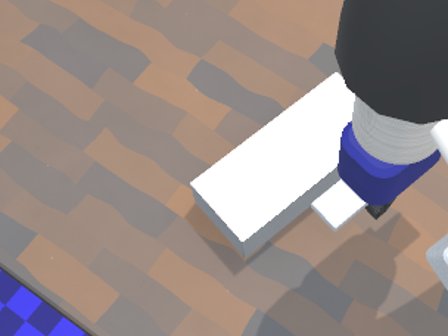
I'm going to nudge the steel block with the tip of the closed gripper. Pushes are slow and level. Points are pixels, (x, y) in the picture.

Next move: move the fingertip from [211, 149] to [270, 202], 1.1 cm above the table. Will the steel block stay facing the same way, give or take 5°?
No.
